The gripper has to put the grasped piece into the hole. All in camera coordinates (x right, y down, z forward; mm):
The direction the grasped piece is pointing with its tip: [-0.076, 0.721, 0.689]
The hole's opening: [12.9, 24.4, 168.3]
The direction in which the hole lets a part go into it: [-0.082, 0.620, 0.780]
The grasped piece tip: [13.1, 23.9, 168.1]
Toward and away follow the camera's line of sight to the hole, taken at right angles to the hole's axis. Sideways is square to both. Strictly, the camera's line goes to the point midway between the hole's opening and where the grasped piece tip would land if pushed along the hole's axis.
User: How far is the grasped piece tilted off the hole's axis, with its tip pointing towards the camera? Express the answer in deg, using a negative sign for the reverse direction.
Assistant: +7

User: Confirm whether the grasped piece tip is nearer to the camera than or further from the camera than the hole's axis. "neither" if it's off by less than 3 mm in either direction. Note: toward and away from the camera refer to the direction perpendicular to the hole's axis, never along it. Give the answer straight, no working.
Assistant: neither

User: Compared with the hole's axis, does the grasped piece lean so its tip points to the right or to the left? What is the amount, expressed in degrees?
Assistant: 2° right
